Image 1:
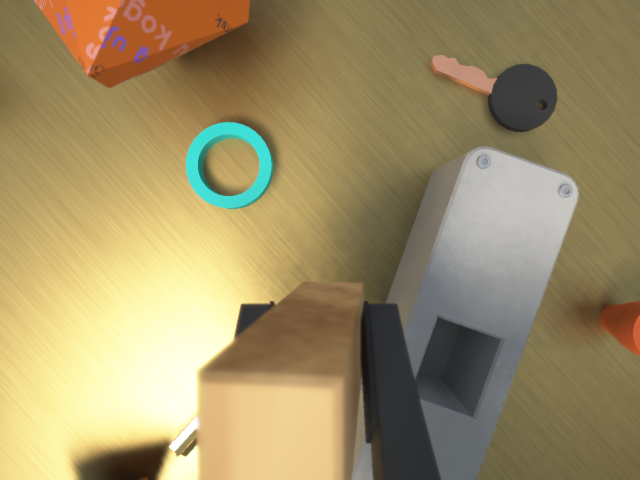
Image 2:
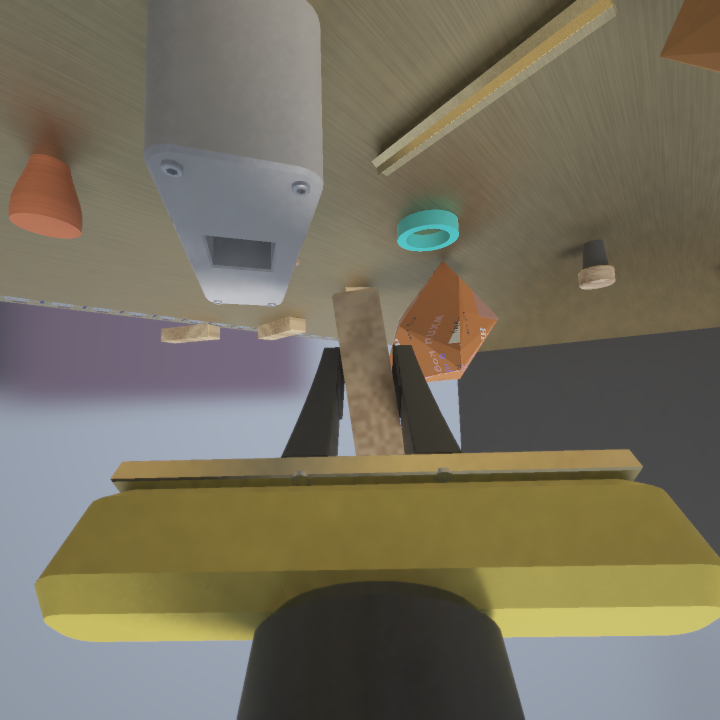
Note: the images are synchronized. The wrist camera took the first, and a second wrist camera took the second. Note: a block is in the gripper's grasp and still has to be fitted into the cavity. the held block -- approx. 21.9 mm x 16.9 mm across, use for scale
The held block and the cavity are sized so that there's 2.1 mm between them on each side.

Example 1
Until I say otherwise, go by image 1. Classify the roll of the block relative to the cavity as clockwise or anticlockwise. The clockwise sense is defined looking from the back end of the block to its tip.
anticlockwise

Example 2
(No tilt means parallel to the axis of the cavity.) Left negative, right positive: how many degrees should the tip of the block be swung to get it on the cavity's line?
-7°

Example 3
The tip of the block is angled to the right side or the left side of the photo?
It is angled to the right side.

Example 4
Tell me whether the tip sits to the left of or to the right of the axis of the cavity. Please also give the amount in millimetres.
38.5 mm left

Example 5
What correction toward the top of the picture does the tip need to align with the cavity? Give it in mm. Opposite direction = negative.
-17.4

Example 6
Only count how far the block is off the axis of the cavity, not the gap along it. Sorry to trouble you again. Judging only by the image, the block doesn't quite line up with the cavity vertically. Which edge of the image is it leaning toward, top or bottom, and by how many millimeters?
Top, 17.4 mm

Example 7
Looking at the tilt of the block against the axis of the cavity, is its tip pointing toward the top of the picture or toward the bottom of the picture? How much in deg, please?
1 degree up

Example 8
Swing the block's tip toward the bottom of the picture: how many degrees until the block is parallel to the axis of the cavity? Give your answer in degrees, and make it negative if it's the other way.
1
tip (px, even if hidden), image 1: x=333, y=319
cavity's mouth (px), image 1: x=456, y=368
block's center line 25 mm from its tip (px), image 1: x=323, y=343
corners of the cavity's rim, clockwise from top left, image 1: x=438, y=317, x=502, y=340, x=473, y=418, x=410, y=396
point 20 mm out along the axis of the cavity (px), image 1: x=478, y=391
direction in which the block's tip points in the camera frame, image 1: [0.13, -0.04, 0.99]
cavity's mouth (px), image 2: x=242, y=256
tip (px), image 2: x=355, y=298
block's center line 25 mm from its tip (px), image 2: x=365, y=360
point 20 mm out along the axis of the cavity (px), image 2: x=242, y=312
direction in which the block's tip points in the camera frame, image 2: [-0.15, -0.98, 0.11]
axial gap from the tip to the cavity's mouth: 11.5 mm
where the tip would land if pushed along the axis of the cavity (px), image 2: x=354, y=269
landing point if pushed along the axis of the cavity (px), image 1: x=332, y=312
